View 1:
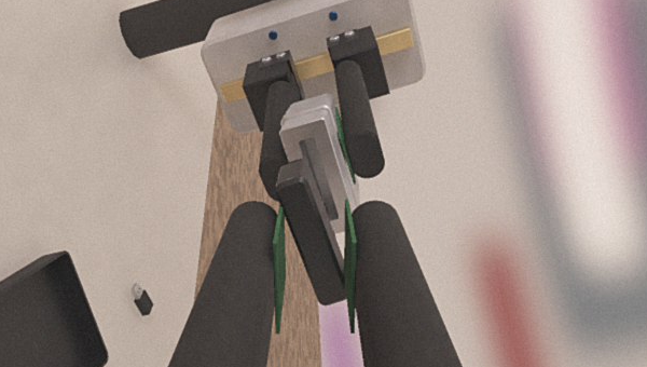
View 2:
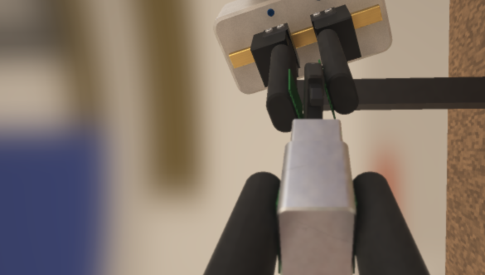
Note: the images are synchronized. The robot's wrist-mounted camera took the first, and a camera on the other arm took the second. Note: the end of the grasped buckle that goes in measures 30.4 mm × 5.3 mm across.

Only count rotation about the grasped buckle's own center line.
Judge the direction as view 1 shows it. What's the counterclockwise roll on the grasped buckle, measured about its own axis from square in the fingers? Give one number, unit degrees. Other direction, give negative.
19
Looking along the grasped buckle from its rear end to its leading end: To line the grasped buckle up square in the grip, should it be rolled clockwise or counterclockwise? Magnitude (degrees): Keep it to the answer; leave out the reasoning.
Clockwise, 19°
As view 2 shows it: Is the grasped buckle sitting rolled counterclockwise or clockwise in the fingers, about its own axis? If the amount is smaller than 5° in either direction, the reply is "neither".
Clockwise
